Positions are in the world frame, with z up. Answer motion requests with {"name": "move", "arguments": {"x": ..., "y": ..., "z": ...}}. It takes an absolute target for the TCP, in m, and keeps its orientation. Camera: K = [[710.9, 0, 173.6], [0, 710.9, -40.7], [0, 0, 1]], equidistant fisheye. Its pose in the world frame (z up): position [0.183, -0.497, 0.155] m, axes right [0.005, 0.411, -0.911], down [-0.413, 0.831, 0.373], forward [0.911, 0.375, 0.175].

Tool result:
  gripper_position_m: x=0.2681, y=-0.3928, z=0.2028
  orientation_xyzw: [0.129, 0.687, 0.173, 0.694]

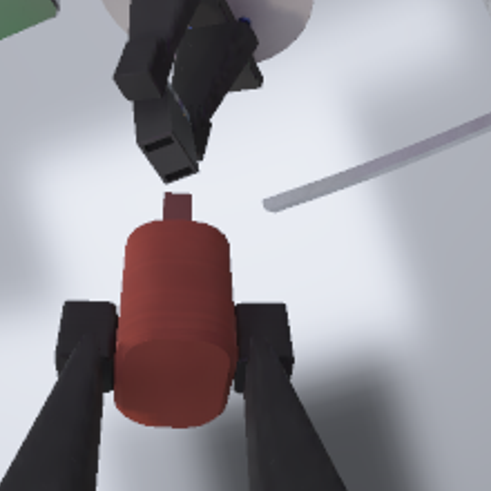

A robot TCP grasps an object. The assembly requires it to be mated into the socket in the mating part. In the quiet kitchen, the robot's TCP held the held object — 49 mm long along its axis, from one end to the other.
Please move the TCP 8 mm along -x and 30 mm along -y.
{"name": "move", "arguments": {"x": 0.2601, "y": -0.4228, "z": 0.2028}}

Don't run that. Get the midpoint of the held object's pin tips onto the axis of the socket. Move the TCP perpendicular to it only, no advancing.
{"name": "move", "arguments": {"x": 0.2686, "y": -0.3883, "z": 0.2040}}
